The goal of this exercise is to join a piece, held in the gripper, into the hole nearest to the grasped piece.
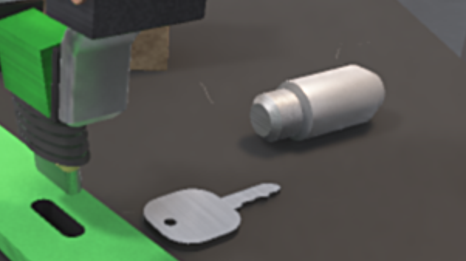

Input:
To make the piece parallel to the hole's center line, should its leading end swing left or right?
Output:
left
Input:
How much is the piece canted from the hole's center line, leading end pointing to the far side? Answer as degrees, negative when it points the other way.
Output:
3
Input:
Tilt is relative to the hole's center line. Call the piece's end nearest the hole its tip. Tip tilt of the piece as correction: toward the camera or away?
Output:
As correction, the tip should be tilted 3° toward the camera.
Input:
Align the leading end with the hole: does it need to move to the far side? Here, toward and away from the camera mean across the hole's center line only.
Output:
no
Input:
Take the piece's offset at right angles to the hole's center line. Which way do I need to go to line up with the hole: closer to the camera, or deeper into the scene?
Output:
Closer to the camera.
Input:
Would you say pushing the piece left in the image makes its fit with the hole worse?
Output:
No
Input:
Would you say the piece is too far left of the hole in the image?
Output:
No
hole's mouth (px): (57, 217)
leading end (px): (58, 178)
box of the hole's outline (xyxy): [30, 198, 85, 237]
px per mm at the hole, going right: 3.6
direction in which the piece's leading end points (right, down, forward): [0.09, 0.82, 0.56]
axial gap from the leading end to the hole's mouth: 11 mm
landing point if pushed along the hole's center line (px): (59, 211)
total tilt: 6 deg
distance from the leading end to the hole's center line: 3 mm
